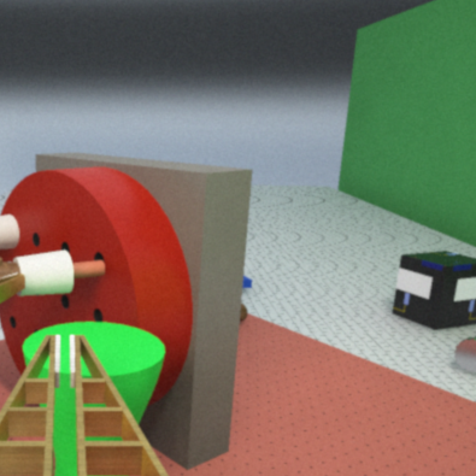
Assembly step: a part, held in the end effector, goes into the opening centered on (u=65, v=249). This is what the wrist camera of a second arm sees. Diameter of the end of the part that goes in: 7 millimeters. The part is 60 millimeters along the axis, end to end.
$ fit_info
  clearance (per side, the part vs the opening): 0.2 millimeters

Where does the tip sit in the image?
(102, 267)

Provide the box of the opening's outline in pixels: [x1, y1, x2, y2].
[61, 241, 69, 256]

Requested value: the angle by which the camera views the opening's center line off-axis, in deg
56°

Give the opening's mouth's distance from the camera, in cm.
29.9 cm

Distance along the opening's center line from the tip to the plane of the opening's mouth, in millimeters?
1.0 mm

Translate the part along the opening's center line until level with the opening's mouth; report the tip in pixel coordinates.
(104, 267)

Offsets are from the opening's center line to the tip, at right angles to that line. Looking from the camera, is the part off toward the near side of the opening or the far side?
Near side

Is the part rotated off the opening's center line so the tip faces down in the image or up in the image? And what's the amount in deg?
Down, 4°

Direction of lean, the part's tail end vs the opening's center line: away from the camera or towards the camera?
Away

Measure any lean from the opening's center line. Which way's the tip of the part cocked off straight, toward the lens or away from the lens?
Toward

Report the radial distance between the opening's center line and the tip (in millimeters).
31.5 mm

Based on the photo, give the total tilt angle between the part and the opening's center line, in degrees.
15°
